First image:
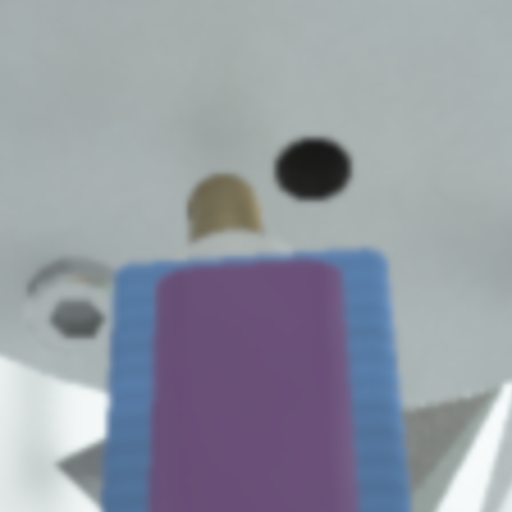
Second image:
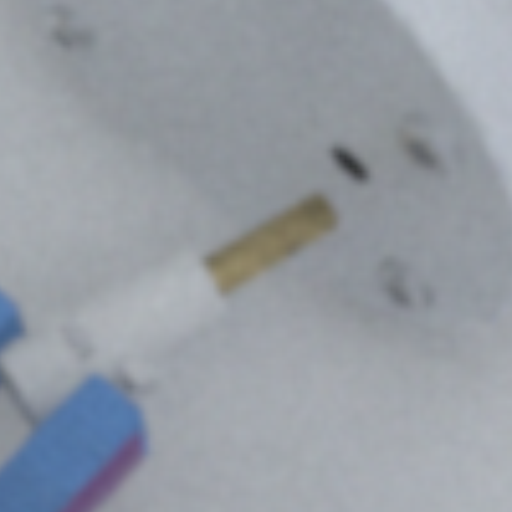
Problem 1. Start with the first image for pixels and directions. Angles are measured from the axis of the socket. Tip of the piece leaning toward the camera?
No
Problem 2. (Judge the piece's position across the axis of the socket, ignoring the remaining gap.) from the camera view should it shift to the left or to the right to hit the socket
to the right
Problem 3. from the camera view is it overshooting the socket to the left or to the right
to the left
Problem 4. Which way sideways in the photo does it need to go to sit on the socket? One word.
right
